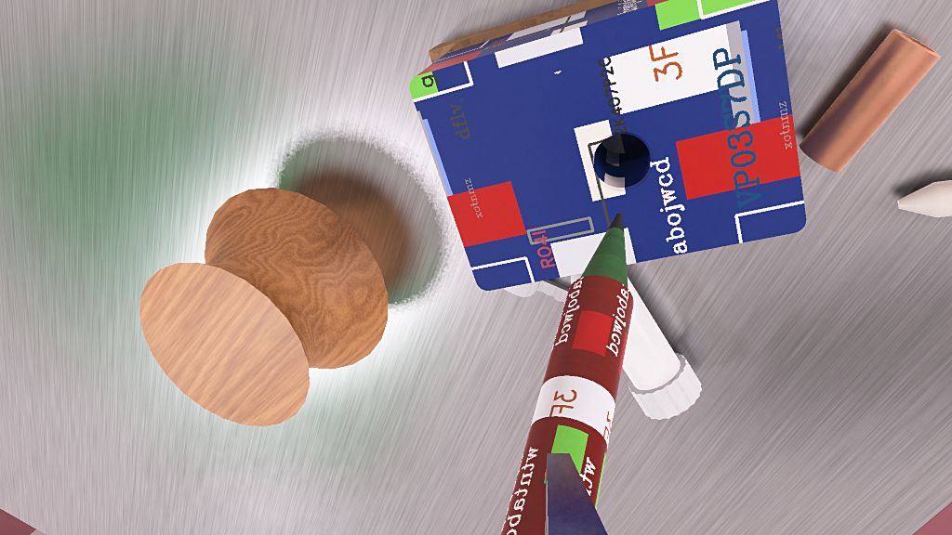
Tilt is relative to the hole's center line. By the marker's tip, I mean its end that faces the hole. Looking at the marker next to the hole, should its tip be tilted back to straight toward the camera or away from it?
Its tip should be tilted back away from the camera.
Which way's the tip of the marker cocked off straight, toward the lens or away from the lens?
Toward
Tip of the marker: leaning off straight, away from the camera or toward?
Toward
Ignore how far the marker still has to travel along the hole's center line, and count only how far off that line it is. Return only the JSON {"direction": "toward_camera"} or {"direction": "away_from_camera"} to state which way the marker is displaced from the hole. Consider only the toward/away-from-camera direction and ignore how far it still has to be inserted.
{"direction": "away_from_camera"}
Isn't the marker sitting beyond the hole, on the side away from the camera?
Yes
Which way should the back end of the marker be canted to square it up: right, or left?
It should be canted right.
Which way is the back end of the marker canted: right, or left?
It's canted left.
